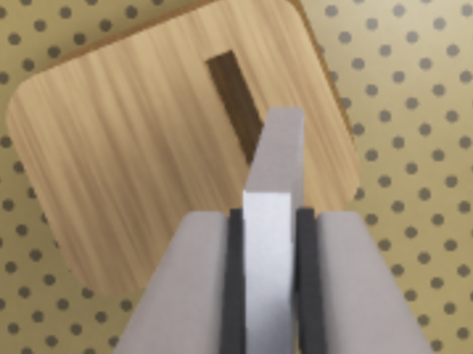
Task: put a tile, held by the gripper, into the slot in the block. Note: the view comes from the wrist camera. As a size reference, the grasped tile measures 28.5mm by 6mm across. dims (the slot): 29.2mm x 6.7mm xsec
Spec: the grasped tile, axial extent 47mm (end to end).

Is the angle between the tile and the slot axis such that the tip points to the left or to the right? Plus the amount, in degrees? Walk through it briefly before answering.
Tip at (286, 184)
30 mm back along its center line: (276, 250)
If it were straight, that would be at (283, 249)
The difference has a component of 7.4 px to the left
At about 6.89 px/mm, that's 7.4 / 6.89 = 1.1 mm
Its back end leans asin(1.1 / 30) = 2° that way, so its tip points to the right
Final answer: 2° right

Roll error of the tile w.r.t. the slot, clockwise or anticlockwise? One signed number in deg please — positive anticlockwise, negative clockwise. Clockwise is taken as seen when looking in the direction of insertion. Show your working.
Across its tip, its midline runs from (270, 184) to (303, 184)
Matched to the slot, that would run from (271, 190) to (302, 178)
So it's rolled about 22° clockwise
Final answer: -22

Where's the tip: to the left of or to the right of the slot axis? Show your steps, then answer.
Tip at (286, 184), slot at (242, 112)
Gap along the axis ≈ 48.0 mm
Pushed straight in, it lands at (290, 120)
Its miss has a component of 47.6 px to the right
Scale that way ≈ 4.27 px/mm
Offset = 47.6 / 4.27 = 11.1 mm
Final answer: right

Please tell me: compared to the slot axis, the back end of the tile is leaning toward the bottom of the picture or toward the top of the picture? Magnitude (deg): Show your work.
Tip at (286, 184)
30 mm back along its center line: (276, 250)
If it were straight, that would be at (283, 249)
The difference has a component of 1.1 px toward the bottom of the picture
At about 6.65 px/mm, that's 1.1 / 6.65 = 0.2 mm
Its back end leans asin(0.2 / 30) = 0° that way
Final answer: 0°

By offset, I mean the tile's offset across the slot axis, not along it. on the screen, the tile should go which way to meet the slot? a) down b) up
b

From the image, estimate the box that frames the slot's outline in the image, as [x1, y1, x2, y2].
[205, 50, 279, 174]

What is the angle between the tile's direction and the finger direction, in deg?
15

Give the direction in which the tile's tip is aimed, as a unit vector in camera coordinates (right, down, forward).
[0.08, -0.11, 0.99]
